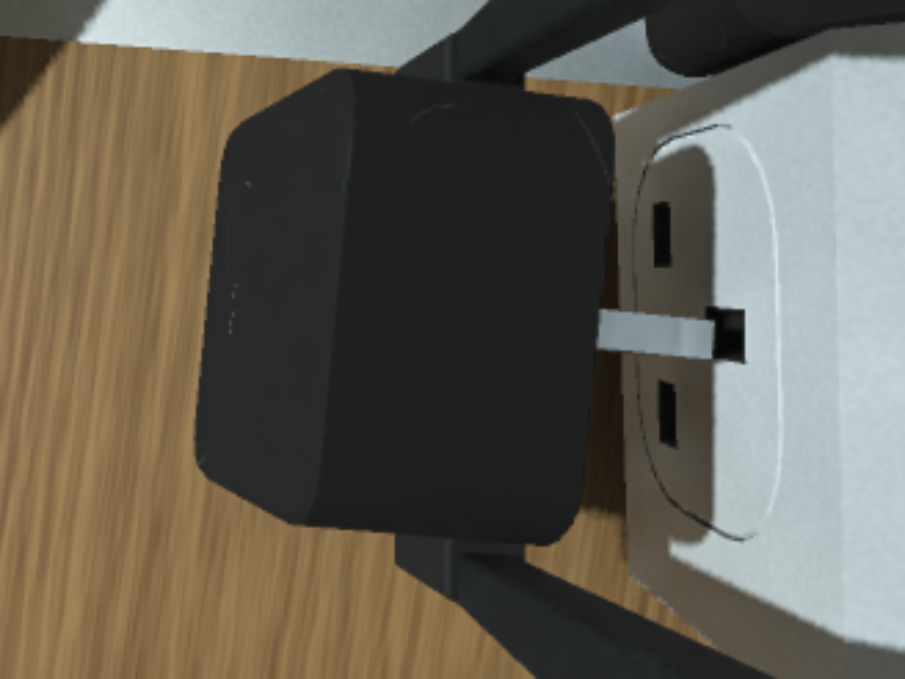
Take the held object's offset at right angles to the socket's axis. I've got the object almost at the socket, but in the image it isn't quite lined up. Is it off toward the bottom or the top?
bottom
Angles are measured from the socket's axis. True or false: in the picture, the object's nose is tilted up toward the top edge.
False
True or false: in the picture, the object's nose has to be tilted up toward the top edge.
True
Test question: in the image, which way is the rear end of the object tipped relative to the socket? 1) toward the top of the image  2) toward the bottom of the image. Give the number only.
1
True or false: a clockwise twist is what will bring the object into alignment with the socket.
True
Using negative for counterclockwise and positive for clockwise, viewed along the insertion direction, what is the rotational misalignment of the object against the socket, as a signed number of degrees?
-3°
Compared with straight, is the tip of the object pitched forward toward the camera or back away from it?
The tip is pitched back away from the camera.
